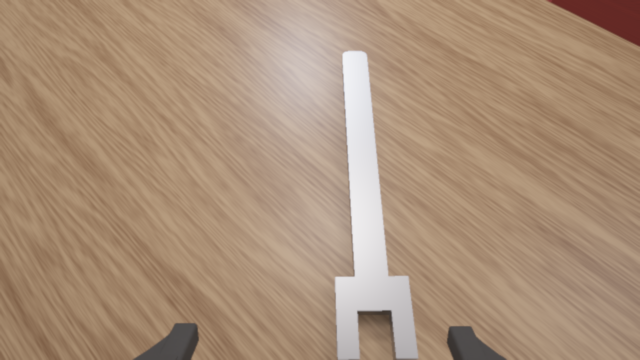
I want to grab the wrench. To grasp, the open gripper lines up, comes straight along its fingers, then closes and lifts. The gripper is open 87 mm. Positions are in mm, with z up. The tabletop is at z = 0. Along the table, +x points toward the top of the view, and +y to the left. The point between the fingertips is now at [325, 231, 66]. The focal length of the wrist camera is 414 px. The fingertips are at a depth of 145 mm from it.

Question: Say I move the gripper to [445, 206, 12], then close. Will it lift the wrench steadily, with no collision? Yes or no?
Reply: No

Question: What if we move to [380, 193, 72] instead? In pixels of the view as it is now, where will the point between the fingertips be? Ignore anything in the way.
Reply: [416, 187]

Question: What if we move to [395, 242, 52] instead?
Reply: [298, 181]
